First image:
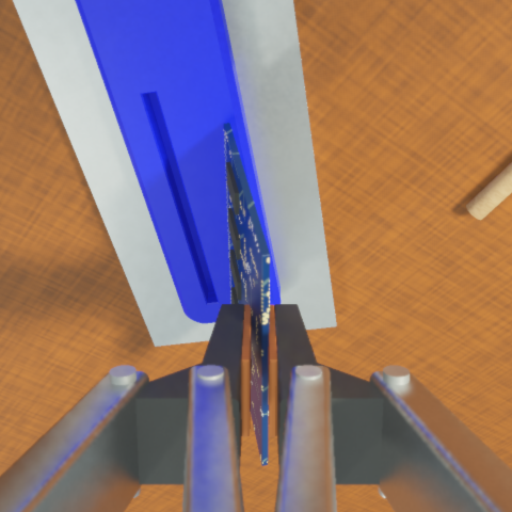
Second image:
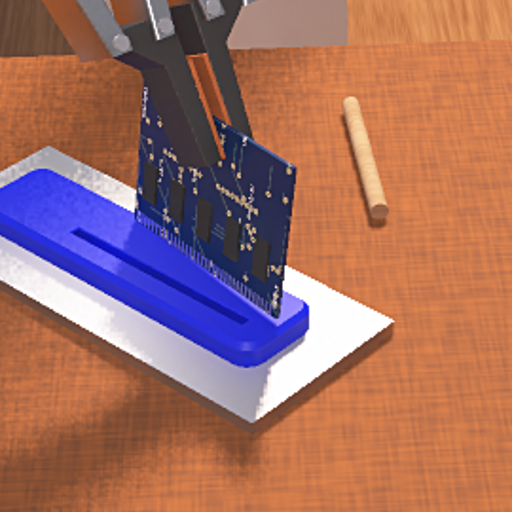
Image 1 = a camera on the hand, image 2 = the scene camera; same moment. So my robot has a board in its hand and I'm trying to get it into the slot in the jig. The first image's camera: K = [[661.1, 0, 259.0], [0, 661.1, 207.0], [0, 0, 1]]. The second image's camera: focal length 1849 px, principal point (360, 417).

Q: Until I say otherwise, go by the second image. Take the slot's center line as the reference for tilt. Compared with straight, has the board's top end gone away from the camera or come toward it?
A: Away
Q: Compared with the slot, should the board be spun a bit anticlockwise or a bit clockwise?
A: anticlockwise
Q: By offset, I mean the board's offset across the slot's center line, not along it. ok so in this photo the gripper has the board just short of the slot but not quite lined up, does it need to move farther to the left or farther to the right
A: farther to the left
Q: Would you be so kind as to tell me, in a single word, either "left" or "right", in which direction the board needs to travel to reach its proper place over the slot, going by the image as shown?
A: left
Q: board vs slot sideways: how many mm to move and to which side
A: 14.5 mm, left
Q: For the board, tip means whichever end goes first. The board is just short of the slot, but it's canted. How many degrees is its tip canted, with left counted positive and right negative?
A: +8°
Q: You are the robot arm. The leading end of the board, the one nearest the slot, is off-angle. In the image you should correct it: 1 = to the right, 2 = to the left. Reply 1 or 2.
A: 1
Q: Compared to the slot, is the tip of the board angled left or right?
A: Left.
